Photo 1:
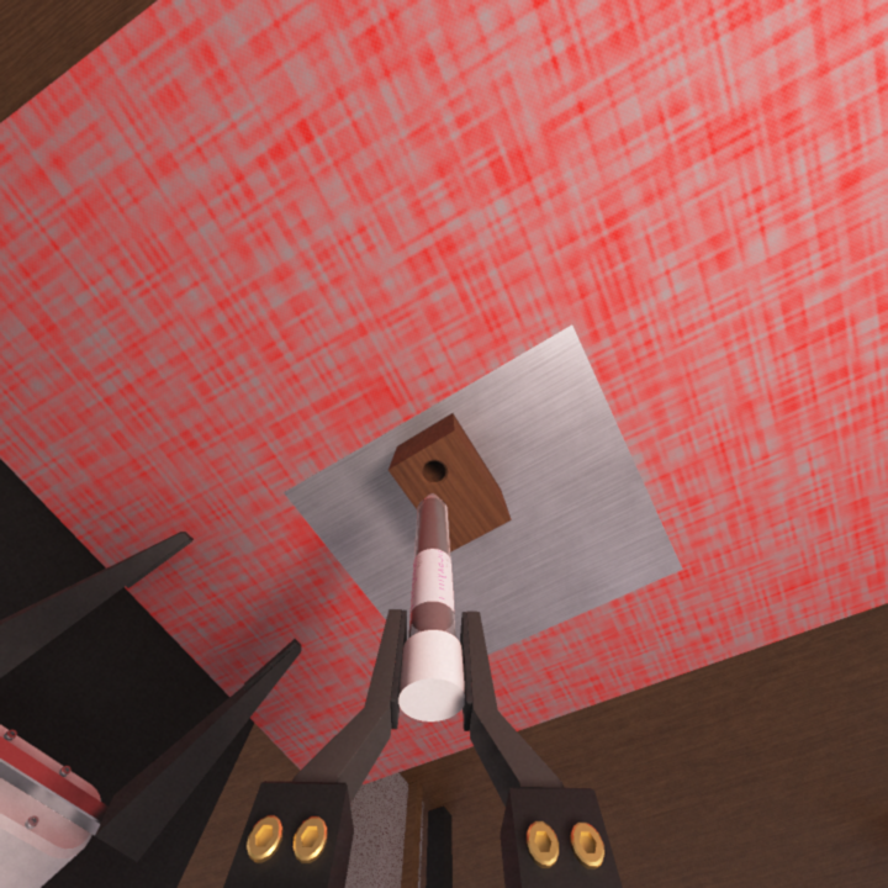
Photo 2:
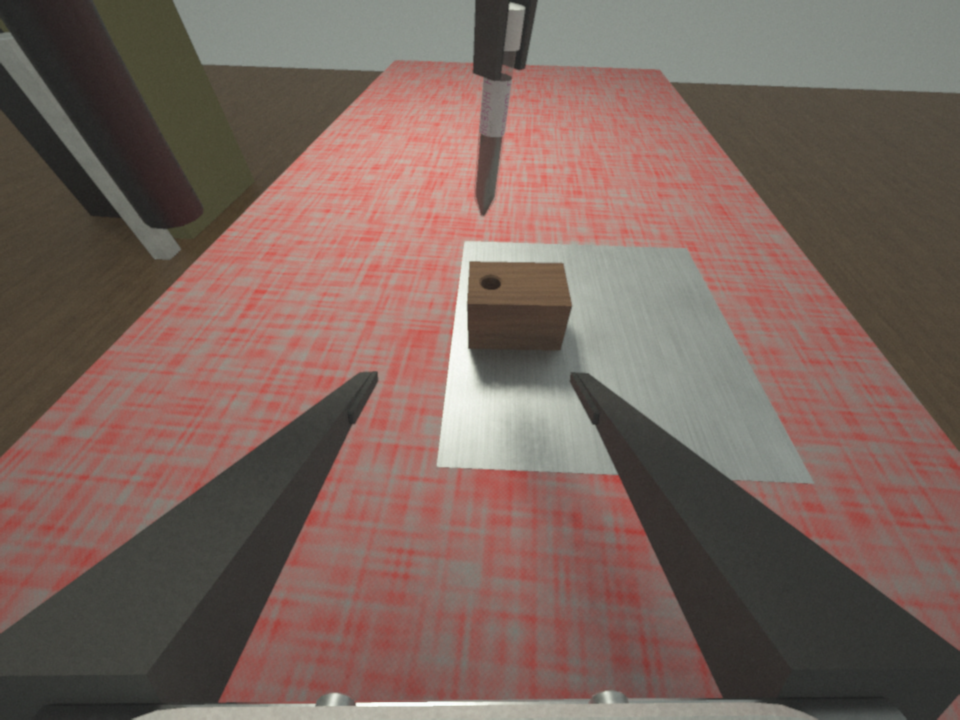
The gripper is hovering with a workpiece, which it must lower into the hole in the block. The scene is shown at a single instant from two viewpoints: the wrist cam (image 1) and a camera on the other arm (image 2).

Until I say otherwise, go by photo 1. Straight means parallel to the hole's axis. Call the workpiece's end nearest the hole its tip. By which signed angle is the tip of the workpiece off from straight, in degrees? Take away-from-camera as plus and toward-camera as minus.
-5°
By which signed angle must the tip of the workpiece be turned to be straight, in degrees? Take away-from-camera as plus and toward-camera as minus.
+5°
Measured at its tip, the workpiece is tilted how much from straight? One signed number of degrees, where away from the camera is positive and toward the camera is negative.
-5°
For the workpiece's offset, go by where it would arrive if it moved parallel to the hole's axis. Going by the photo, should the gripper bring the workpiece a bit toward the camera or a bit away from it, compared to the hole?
A bit away from the camera, 8.3 mm.
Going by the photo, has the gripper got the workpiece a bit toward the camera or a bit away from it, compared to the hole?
A bit toward the camera, 8.3 mm.
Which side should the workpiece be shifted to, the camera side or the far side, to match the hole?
The far side, 8.3 mm.
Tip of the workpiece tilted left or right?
Left
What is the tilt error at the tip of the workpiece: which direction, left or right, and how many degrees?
Left, 2°
